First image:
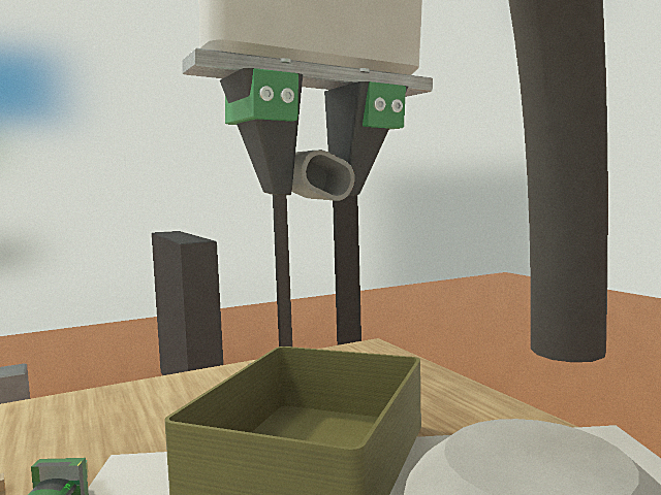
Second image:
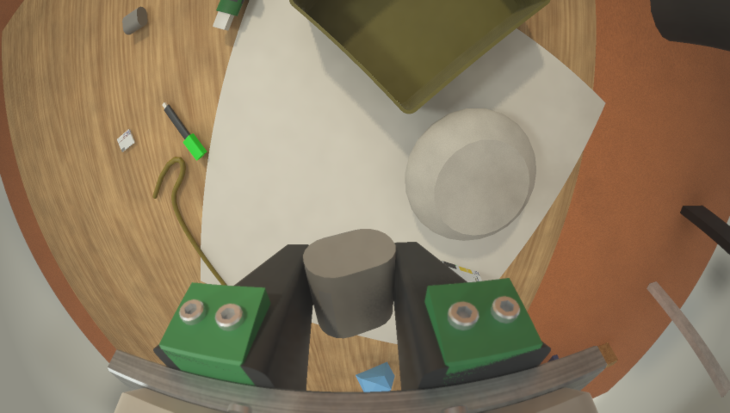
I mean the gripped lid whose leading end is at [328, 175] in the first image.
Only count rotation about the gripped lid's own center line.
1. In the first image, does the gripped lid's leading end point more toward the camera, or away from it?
toward
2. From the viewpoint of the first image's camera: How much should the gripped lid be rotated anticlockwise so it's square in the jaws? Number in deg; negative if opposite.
22
